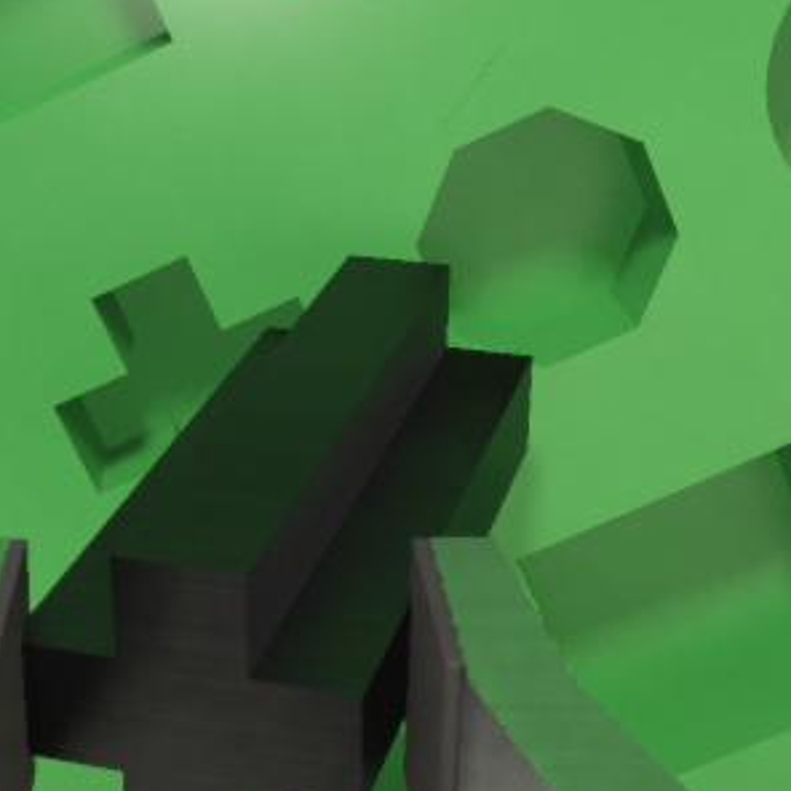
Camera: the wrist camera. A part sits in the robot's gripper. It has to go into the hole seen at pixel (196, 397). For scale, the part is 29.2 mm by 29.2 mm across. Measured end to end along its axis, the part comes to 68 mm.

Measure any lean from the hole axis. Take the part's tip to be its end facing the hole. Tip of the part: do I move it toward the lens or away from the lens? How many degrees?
Away from the lens, 6.1°
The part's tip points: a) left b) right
b
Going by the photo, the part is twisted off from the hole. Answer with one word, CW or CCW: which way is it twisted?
CW
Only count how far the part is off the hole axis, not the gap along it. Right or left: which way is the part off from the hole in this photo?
It's off to the right.
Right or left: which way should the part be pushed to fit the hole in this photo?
It should be pushed to the left.
